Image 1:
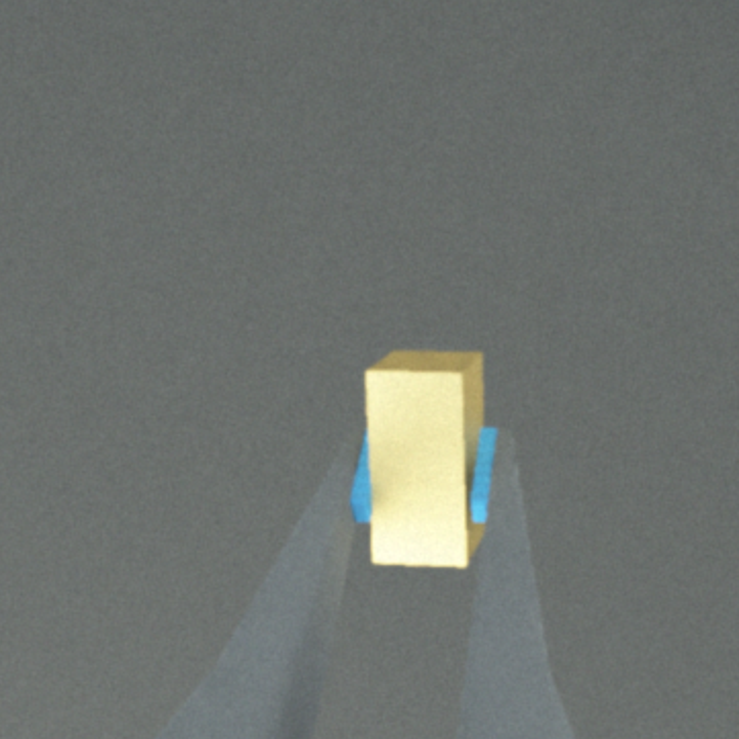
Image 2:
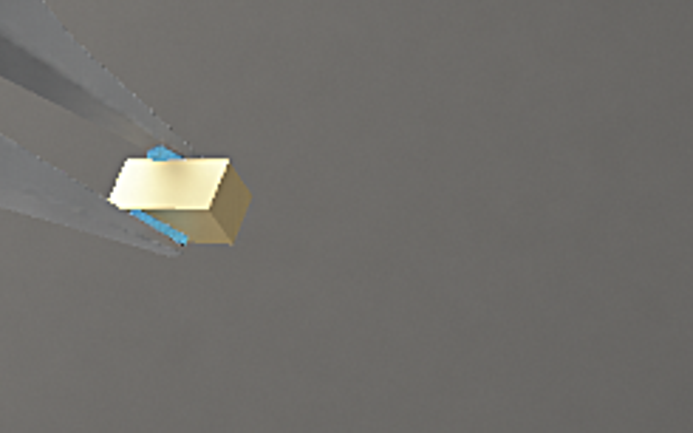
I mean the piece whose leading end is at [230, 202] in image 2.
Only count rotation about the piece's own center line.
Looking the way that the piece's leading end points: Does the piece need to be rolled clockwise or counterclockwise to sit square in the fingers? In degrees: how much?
Clockwise, 6 deg

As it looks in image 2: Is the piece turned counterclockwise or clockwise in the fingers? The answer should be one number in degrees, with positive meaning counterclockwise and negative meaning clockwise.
-6

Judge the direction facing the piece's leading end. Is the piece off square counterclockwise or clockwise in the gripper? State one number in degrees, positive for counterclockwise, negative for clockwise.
-6

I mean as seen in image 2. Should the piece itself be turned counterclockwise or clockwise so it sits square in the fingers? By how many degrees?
Counterclockwise, 6 deg
